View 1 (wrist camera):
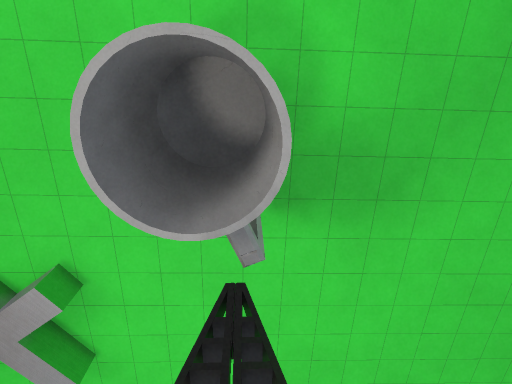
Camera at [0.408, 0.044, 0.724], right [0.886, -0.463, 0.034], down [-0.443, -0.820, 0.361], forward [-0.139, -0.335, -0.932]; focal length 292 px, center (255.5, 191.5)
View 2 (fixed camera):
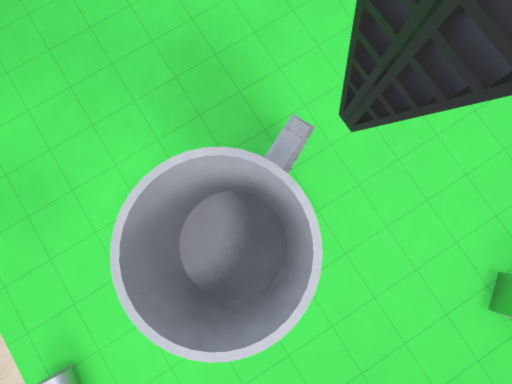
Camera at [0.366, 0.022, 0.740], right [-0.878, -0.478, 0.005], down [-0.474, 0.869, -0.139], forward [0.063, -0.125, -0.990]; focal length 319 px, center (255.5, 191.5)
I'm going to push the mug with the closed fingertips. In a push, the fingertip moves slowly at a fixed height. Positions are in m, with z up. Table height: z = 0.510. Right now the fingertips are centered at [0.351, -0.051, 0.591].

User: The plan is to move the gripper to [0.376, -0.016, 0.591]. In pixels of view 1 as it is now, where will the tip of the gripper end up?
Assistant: [244, 220]

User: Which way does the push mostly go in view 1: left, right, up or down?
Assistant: up

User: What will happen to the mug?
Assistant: It slides, and turns counterclockwise by about 10° (seen from above).

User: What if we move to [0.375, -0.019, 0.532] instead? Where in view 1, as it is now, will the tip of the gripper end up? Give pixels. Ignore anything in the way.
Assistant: [246, 187]

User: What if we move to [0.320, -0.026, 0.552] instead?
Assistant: [179, 242]

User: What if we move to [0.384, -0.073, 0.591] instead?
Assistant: [305, 294]

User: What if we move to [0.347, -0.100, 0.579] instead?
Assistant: [267, 331]
